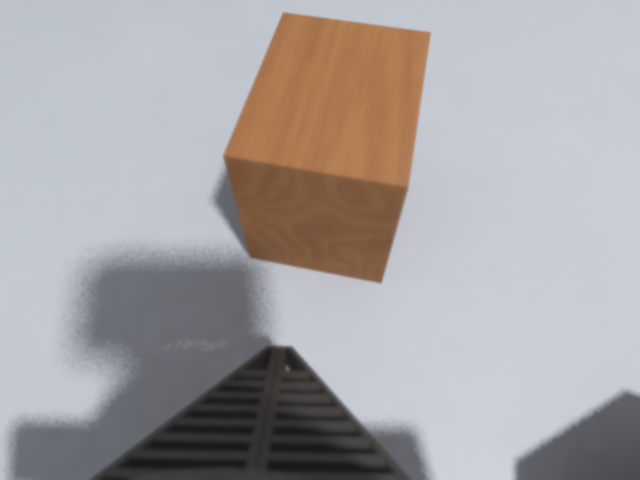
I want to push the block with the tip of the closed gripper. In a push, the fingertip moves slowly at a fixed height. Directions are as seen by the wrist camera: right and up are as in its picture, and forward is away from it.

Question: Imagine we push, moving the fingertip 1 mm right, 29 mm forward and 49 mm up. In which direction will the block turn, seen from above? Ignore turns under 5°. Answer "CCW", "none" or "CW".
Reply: CW

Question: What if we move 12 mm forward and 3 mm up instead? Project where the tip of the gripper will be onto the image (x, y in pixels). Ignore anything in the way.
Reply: (283, 331)

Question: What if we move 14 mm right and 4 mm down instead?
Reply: (338, 369)

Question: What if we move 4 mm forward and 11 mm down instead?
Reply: (281, 394)

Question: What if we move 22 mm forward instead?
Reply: (286, 336)
